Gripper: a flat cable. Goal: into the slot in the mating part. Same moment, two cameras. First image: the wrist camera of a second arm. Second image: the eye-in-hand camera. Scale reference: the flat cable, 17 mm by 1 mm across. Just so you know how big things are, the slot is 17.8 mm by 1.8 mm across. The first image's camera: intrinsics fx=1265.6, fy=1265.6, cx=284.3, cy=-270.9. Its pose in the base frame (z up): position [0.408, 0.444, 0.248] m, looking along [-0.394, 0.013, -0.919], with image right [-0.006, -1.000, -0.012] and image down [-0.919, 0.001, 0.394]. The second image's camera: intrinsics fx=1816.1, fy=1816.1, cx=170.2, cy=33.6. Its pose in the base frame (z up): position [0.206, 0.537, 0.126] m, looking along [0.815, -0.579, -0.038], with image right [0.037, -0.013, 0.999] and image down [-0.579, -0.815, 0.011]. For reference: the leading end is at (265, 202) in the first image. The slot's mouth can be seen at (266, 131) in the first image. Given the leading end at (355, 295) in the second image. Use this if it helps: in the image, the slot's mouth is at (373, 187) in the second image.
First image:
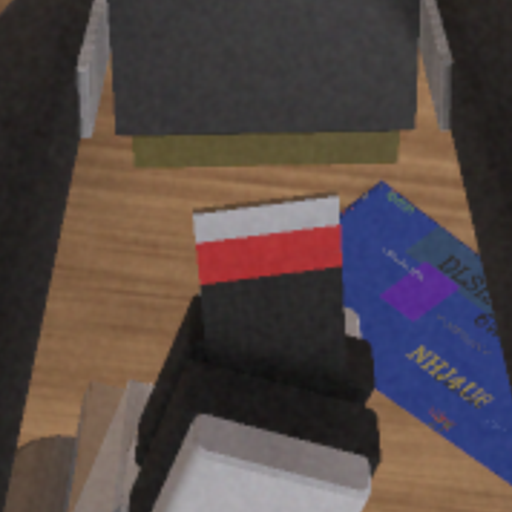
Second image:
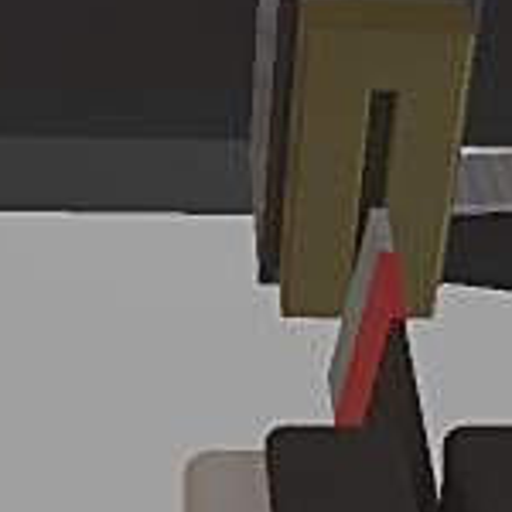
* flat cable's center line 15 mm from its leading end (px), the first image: (273, 305)
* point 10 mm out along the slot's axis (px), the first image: (266, 203)
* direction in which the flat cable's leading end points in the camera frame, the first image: [-0.06, -0.95, -0.32]
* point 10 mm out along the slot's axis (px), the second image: (387, 278)
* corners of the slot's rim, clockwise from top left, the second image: (371, 92), (396, 93), (374, 274), (351, 274)
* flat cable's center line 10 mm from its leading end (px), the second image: (374, 407)
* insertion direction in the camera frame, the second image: [-0.01, -0.58, 0.82]
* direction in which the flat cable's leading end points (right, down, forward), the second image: [-0.04, -0.62, 0.78]
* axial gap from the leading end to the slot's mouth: 12.0 mm
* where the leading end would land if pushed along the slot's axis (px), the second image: (341, 185)
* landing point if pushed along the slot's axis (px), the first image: (264, 117)

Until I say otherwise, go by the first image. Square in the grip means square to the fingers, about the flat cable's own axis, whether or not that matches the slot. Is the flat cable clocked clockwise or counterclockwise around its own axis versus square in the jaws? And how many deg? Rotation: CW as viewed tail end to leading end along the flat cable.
7° clockwise

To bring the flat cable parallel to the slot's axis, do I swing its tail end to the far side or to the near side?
far side

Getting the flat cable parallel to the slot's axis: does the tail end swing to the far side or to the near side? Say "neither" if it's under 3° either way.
neither

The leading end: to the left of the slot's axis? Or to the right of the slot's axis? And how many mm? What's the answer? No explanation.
0.1 mm left

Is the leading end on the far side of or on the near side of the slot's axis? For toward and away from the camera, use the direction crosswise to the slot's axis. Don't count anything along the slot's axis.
far side

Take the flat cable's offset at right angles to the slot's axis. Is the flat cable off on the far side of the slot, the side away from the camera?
Yes

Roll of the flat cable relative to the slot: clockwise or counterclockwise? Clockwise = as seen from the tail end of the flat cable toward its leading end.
clockwise

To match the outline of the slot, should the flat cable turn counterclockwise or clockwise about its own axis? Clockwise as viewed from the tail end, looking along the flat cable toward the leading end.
counterclockwise

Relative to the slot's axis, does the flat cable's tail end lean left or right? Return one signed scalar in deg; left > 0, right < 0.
-3

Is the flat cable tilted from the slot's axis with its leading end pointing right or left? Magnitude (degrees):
3° left
